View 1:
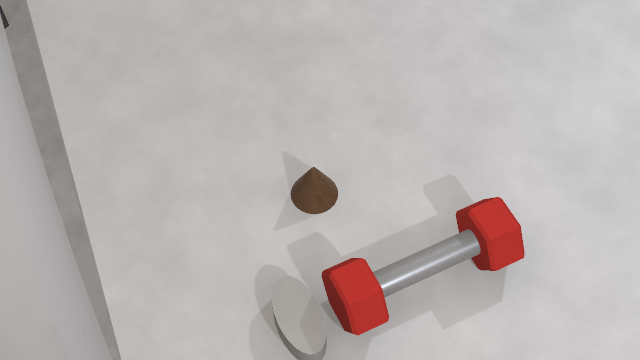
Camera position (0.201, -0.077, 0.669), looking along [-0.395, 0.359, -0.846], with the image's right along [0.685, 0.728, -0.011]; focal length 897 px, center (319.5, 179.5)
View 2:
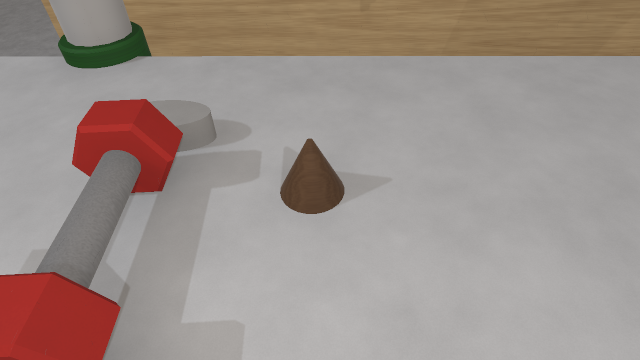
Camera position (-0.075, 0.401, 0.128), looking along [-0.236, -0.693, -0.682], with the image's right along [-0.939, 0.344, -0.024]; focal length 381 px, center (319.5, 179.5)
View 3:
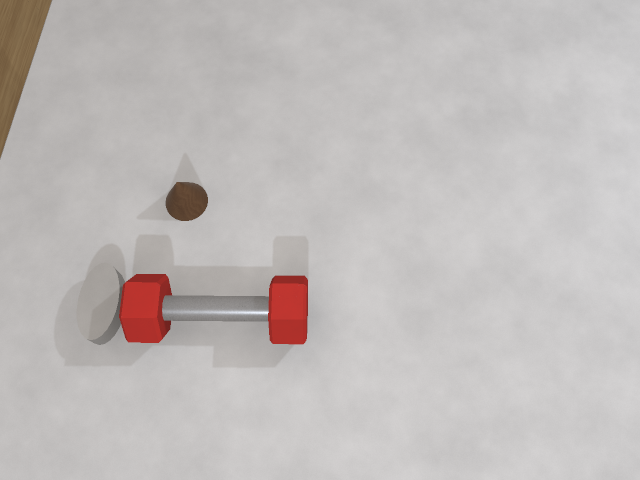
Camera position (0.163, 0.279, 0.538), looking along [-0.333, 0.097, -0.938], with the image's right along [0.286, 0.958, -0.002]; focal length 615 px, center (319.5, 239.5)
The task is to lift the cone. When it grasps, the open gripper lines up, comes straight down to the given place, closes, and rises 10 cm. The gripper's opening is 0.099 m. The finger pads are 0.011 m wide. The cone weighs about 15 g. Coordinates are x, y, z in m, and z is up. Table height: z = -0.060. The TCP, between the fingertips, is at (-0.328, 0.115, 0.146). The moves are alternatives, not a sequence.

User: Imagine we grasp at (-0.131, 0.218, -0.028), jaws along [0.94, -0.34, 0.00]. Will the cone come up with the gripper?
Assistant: Yes

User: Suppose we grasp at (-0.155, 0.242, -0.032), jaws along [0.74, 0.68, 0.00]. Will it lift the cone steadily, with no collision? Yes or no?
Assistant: No

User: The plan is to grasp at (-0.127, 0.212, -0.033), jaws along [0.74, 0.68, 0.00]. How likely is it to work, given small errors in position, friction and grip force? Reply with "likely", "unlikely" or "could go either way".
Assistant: could go either way

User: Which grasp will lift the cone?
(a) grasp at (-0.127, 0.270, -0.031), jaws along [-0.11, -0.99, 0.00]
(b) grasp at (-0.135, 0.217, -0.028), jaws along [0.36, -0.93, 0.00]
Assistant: (b)

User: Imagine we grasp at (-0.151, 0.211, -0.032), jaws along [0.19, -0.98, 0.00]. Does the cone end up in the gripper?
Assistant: No

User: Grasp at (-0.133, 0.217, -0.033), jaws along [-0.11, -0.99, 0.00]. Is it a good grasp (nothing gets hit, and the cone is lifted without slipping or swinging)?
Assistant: Yes.

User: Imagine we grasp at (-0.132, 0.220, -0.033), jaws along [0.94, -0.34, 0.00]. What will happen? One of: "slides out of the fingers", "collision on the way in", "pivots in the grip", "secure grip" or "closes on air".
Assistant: secure grip

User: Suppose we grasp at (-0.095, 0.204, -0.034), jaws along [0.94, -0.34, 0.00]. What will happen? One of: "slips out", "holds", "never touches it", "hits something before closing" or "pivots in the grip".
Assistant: hits something before closing
